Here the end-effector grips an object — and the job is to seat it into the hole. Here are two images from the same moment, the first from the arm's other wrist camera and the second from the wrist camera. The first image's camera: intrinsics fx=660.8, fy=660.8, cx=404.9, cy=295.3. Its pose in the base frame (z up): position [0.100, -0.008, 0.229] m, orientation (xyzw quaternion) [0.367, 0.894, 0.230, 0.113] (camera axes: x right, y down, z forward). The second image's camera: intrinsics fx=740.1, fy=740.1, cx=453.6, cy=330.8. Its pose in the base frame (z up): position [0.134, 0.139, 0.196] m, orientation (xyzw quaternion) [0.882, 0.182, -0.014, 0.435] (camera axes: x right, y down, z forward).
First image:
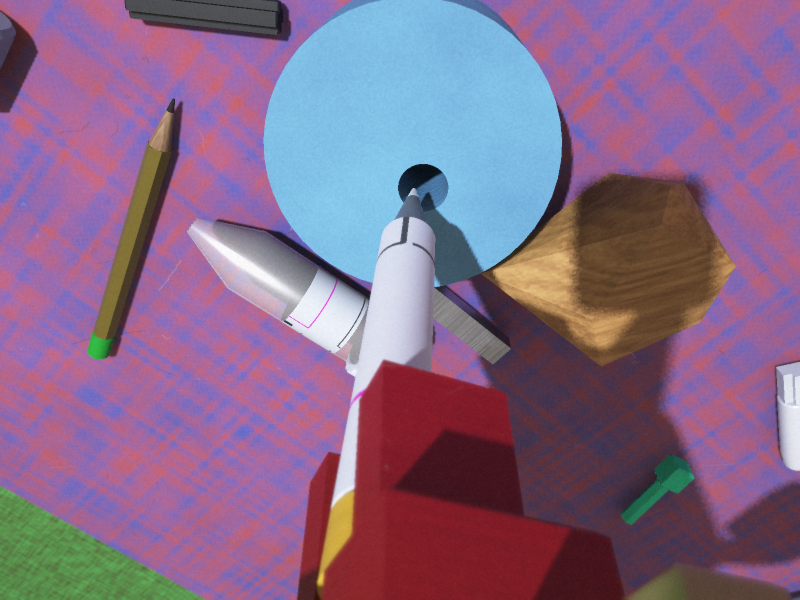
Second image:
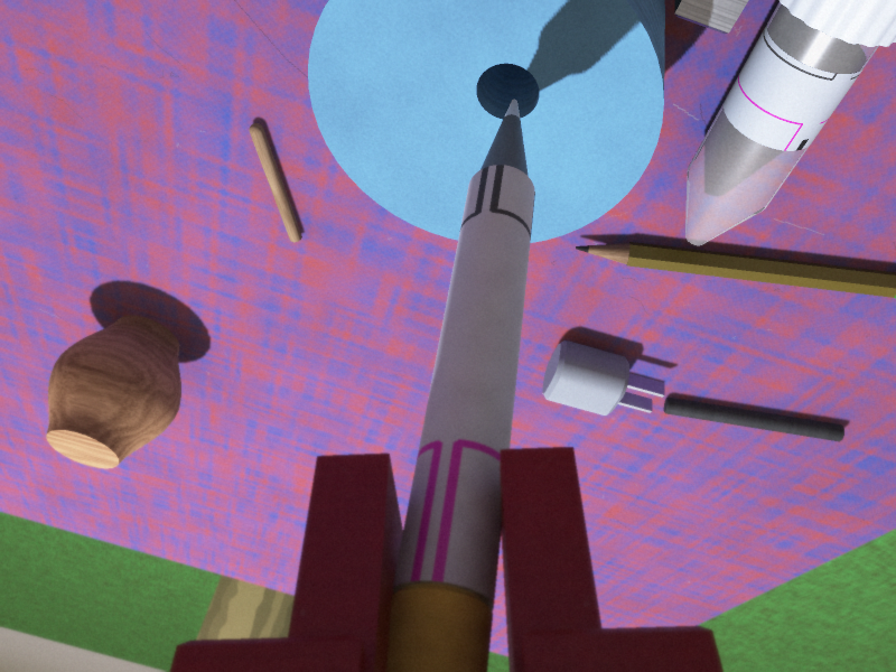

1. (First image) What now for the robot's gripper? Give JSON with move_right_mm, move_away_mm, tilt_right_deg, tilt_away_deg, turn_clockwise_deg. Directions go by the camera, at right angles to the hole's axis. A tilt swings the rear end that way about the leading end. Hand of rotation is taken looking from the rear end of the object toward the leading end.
{"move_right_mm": 2.7, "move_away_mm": -0.7, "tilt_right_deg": 1, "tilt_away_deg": -3, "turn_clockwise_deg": 0}
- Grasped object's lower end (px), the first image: [413, 190]
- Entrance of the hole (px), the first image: [423, 188]
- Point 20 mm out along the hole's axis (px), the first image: [422, 214]
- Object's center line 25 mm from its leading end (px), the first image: [409, 227]
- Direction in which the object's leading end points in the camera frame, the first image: [0.05, -0.53, 0.84]
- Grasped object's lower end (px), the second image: [514, 101]
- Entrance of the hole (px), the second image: [507, 92]
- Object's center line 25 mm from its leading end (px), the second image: [505, 168]
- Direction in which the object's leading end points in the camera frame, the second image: [0.13, -0.77, 0.63]
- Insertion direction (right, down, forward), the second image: [0.18, -0.76, 0.62]
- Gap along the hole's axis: 0.2 mm
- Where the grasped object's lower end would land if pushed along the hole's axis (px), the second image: [514, 101]
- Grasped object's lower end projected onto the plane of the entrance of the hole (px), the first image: [413, 190]

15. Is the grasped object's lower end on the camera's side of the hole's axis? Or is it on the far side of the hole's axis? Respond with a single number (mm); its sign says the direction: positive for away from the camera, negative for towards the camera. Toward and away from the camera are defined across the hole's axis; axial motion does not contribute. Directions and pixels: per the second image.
1.9
